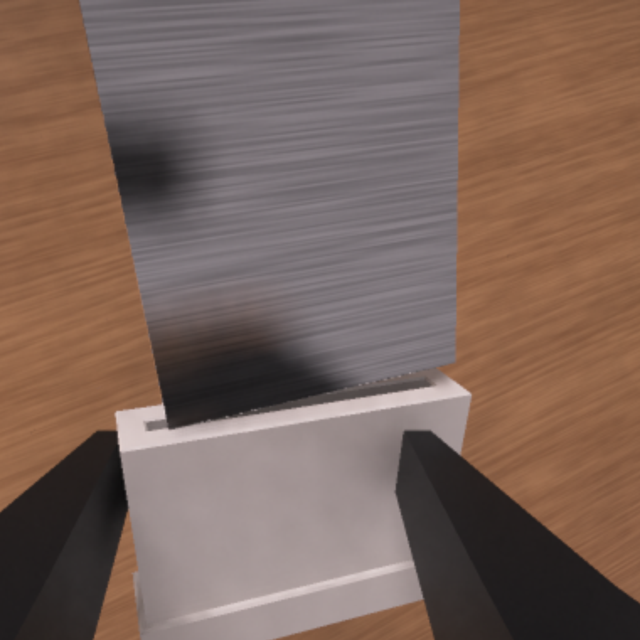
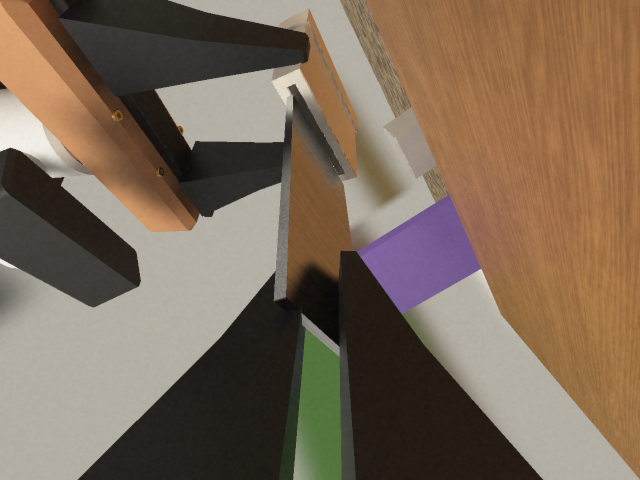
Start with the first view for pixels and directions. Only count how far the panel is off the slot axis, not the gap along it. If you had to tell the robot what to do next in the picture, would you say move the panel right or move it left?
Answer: I'd say move it left.
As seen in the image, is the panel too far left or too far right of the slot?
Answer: Too far right
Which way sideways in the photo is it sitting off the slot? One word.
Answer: right
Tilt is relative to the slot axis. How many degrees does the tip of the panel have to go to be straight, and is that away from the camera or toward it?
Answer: 5°, away from the camera
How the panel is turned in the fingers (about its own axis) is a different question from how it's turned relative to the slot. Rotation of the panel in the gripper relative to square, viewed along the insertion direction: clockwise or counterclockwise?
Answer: Counterclockwise
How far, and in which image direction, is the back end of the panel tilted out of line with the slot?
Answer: 7° to the left
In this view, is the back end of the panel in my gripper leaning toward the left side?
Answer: Yes
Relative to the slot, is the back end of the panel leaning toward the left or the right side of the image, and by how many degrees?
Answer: Toward the left side, 7 degrees
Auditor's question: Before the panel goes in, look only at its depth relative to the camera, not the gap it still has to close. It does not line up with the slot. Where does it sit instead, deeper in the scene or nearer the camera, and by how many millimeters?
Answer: Nearer the camera, 0.8 mm
